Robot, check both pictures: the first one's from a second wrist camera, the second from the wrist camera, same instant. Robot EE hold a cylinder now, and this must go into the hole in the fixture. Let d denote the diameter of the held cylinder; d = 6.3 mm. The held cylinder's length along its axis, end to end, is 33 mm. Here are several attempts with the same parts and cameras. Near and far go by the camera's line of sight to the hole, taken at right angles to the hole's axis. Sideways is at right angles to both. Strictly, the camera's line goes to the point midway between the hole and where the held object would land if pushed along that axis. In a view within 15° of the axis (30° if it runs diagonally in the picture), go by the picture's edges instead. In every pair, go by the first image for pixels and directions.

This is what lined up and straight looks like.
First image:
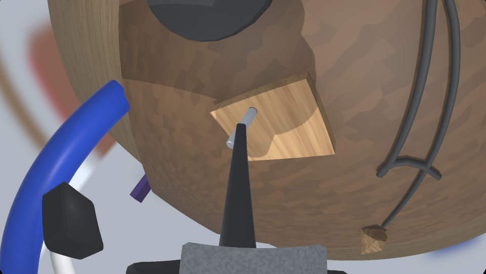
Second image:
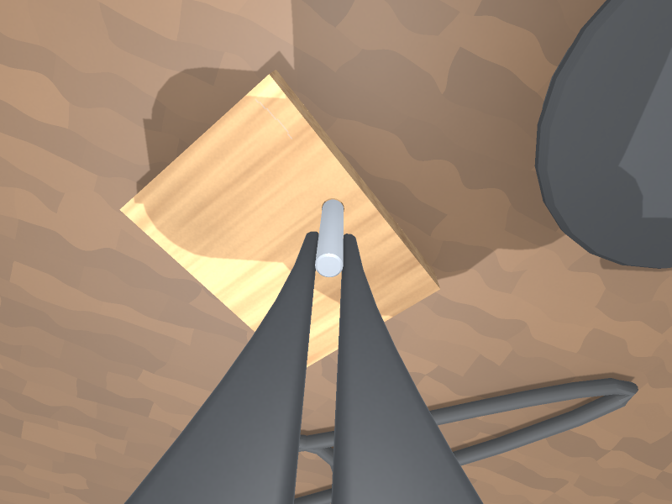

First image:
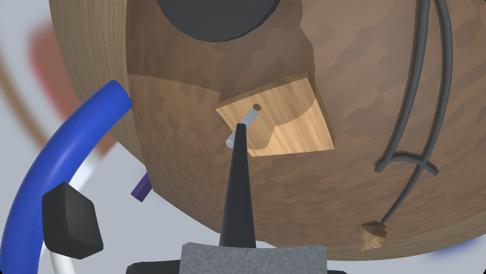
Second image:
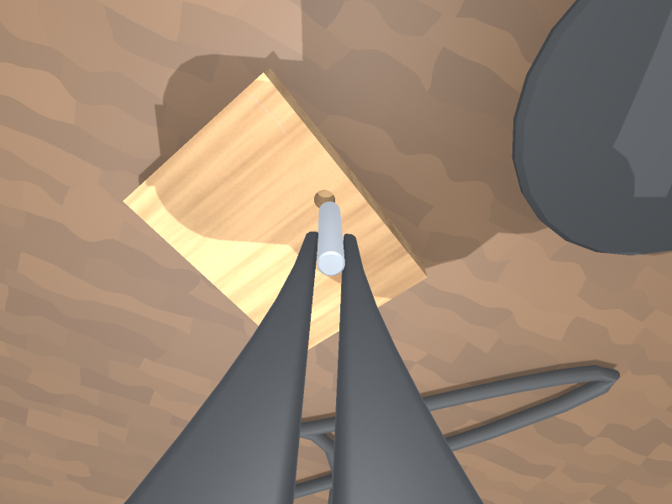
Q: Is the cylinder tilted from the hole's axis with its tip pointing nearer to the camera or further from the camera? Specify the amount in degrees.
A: 2° further
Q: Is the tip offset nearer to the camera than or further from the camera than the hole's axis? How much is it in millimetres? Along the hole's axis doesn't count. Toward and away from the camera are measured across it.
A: 1.8 mm nearer
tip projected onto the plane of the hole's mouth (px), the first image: (257, 105)
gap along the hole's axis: 7.9 mm
